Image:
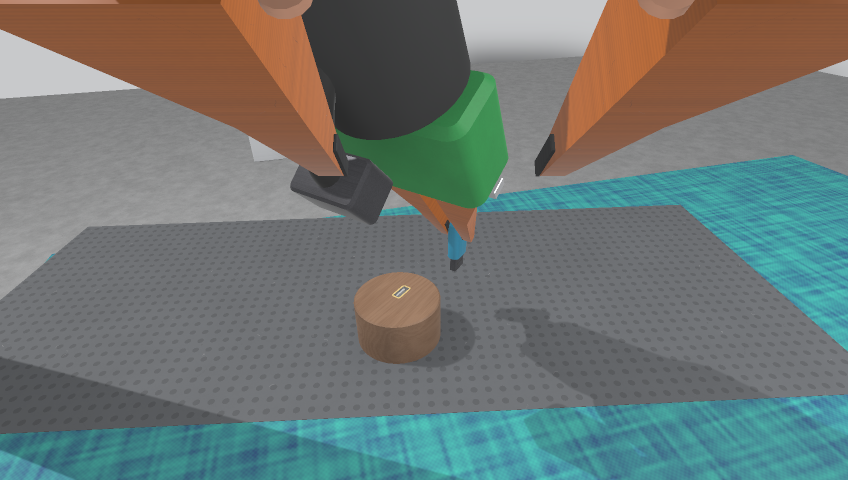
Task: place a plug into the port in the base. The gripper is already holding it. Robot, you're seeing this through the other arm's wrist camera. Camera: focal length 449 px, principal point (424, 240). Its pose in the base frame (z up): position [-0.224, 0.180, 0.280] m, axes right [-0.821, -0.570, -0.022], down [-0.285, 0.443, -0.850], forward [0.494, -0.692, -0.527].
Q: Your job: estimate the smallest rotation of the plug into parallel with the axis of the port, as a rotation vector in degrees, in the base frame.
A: [2, 2, 0]
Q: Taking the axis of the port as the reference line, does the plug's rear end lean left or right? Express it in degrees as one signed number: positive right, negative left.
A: 0
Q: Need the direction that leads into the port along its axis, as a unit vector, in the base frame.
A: [0.00, 0.00, -1.00]
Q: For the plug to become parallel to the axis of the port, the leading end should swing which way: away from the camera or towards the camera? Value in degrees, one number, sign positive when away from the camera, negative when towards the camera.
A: -3
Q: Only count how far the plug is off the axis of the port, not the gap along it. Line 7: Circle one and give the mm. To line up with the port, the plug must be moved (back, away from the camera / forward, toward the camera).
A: Forward, toward the camera, 17.5 mm
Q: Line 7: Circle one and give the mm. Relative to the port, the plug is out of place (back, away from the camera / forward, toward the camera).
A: Back, away from the camera, 17.5 mm
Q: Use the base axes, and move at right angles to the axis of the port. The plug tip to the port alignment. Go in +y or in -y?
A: +y
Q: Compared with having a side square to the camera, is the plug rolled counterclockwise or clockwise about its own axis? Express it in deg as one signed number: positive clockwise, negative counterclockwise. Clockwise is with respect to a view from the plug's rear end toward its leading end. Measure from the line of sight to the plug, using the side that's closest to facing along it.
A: +28
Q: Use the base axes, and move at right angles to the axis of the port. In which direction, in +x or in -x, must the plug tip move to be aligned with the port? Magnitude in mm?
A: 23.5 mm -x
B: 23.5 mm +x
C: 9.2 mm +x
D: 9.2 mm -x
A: B
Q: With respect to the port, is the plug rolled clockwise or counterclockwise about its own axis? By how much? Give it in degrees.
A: 2° counterclockwise
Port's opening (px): (401, 291)
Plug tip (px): (456, 266)
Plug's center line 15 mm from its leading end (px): (457, 250)
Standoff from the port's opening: 8.9 mm
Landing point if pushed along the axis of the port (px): (456, 276)
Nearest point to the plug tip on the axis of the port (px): (400, 281)
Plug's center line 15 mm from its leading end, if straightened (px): (456, 249)
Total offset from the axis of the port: 44.4 mm
